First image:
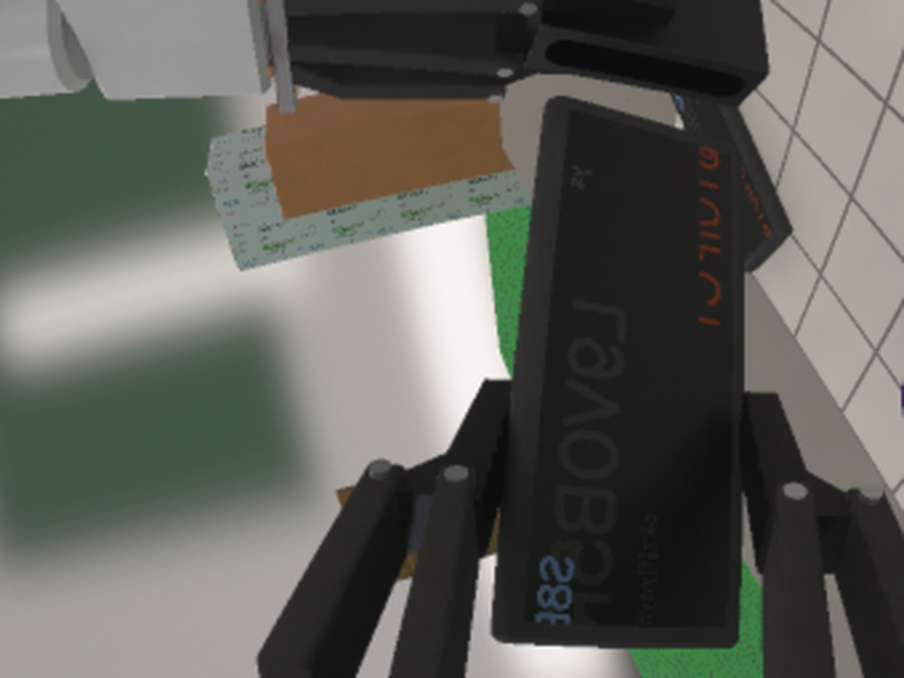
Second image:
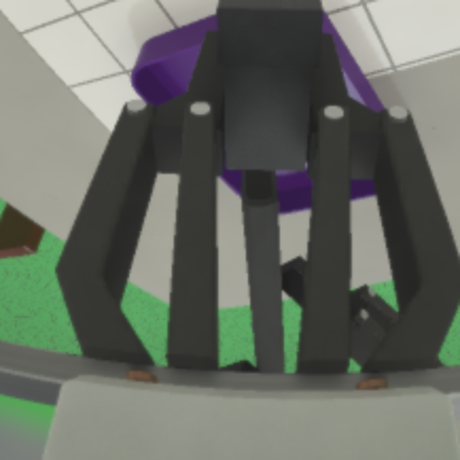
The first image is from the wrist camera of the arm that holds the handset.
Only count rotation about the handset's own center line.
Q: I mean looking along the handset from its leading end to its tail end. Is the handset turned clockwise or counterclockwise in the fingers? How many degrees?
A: counterclockwise, 22°
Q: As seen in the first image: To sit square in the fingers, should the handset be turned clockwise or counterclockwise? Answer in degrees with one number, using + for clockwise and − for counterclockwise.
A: -22
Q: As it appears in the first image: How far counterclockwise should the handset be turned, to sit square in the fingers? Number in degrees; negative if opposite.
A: 22
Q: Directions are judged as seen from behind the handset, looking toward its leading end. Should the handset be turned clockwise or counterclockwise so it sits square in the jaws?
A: counterclockwise
